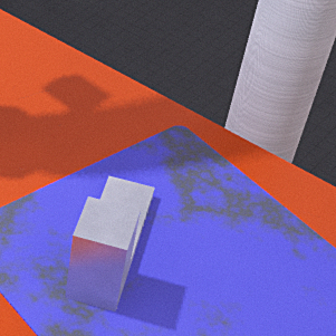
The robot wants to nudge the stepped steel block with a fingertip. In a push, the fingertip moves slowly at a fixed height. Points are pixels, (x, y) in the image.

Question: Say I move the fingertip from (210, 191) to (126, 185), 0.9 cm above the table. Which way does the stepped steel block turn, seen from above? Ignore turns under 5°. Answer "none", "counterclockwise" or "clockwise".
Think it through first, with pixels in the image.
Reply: In the image, it goes mostly left.
The center of mass is at (106, 245). Projected to the push's height, it's at (103, 261).
The push's line passes above the center of mass.
Pushing left, above the center of mass, turns it counterclockwise.
Answer: counterclockwise
